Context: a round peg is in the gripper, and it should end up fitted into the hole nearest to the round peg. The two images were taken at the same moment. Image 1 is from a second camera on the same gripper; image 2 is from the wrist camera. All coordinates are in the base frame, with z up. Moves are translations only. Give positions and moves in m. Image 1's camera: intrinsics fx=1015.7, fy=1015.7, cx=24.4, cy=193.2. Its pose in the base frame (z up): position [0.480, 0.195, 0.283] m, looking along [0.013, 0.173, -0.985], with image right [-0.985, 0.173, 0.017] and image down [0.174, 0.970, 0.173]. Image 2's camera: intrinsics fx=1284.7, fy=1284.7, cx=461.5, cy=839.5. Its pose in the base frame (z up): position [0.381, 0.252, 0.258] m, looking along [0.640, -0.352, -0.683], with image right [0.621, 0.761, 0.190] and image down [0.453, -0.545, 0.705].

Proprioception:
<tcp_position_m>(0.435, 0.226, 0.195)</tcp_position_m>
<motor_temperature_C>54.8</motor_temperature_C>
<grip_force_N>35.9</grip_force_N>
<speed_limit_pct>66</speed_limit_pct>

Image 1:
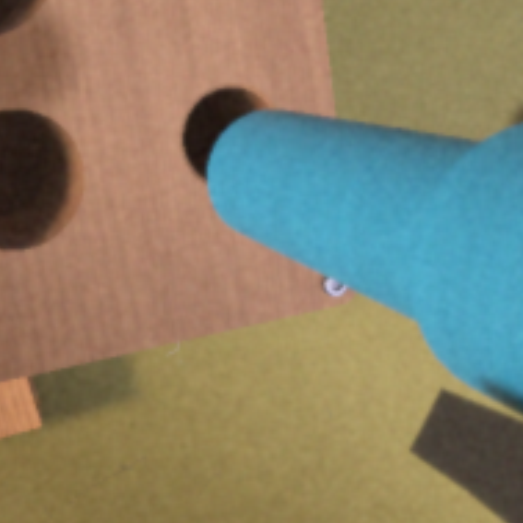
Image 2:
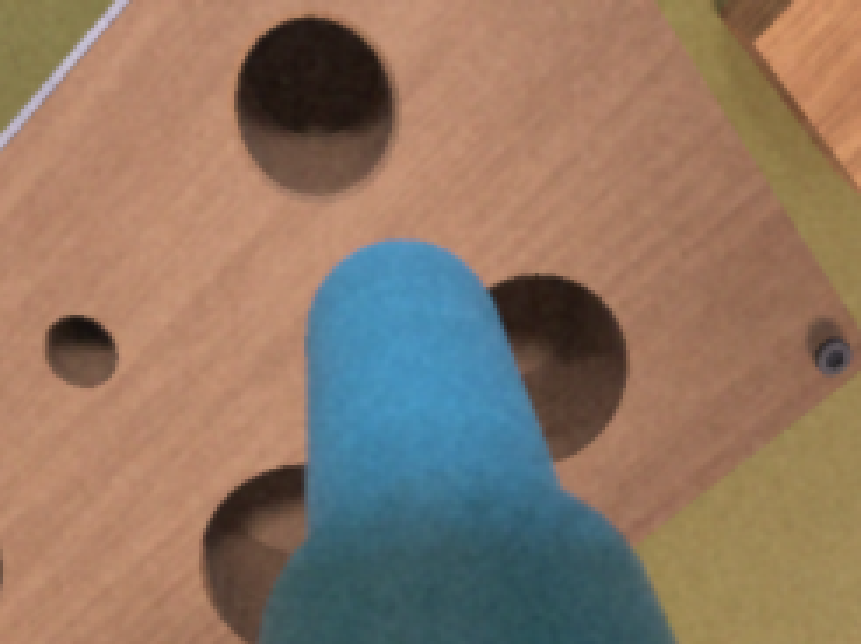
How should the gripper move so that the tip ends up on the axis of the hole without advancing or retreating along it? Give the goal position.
(0.420, 0.228, 0.193)
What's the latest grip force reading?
35.9 N
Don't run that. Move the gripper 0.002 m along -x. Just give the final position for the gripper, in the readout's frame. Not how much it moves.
(0.433, 0.226, 0.195)
